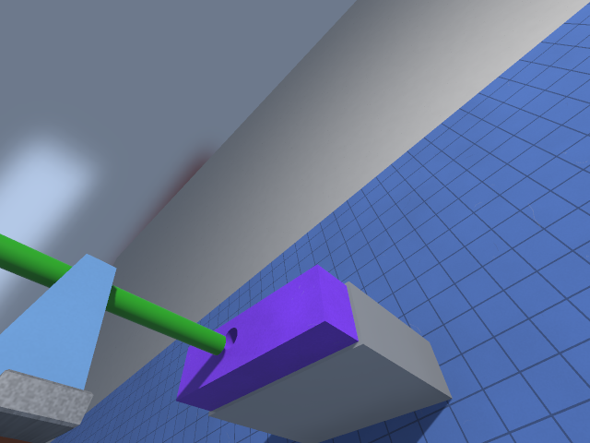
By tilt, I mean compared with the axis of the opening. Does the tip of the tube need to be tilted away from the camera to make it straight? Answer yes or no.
no
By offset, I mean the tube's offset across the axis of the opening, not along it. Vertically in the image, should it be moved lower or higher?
Higher
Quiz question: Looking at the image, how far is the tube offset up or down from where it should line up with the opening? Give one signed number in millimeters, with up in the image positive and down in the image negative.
-4.8 mm
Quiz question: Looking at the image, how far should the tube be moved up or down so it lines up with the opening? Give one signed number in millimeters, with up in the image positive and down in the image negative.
+4.8 mm
